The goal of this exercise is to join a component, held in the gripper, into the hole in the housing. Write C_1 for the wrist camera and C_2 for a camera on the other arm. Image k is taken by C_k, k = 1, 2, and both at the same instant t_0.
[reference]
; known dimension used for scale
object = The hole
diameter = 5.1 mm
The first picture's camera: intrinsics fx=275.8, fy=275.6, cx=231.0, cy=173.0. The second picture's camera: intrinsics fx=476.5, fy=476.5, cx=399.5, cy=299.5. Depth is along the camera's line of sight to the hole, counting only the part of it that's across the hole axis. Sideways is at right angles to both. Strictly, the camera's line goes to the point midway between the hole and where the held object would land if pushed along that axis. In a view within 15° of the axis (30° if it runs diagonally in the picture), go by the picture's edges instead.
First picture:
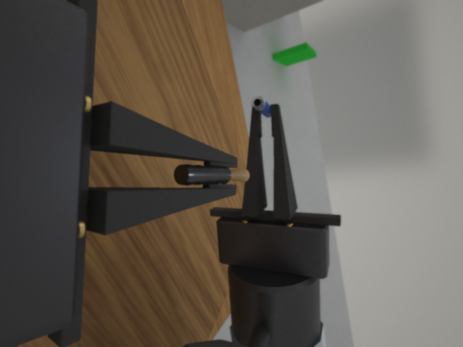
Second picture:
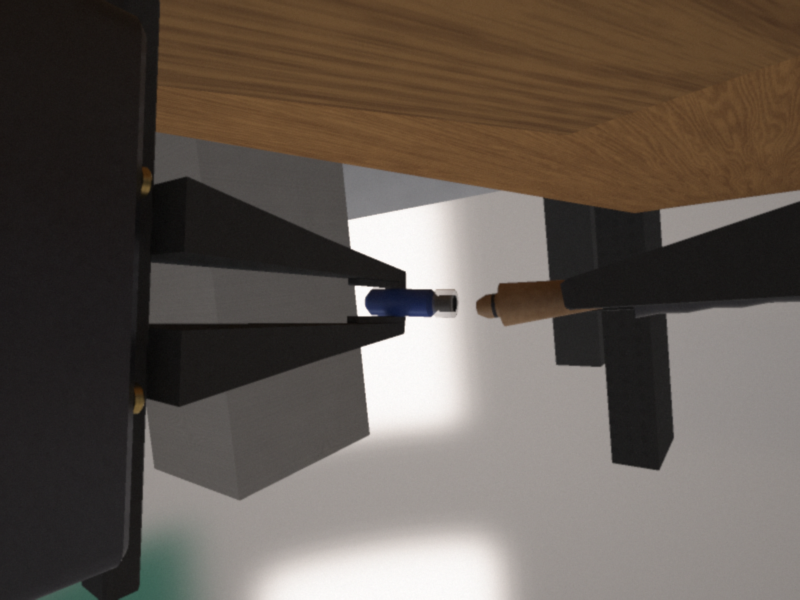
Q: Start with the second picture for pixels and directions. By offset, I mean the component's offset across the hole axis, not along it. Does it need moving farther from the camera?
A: Yes.
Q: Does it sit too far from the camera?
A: No.
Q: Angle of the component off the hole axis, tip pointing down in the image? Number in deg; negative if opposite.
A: +7.9
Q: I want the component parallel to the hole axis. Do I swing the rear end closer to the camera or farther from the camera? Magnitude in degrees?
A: farther, 1.4°
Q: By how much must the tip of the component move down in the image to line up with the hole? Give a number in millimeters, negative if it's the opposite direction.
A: -1
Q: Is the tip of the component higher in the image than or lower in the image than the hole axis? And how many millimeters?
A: lower, 1 mm
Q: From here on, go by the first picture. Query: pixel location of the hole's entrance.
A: [257, 102]
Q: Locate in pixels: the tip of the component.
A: [247, 175]
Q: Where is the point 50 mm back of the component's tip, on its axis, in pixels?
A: [193, 174]
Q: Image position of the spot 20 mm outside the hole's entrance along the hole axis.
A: [246, 93]
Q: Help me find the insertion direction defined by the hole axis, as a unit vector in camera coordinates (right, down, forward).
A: [0.41, 0.03, 0.91]
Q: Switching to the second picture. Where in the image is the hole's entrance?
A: [454, 303]
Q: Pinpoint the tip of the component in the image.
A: [478, 307]
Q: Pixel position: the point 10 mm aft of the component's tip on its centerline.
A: [533, 301]
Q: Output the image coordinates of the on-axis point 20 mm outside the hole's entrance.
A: [523, 305]
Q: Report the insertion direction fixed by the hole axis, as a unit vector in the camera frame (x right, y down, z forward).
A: [-0.92, -0.02, 0.40]
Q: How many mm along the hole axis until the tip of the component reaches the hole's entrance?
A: 20 mm
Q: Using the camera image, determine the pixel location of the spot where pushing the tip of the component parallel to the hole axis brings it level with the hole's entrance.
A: [381, 305]
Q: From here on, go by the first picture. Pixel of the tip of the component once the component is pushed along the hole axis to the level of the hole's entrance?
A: [258, 176]
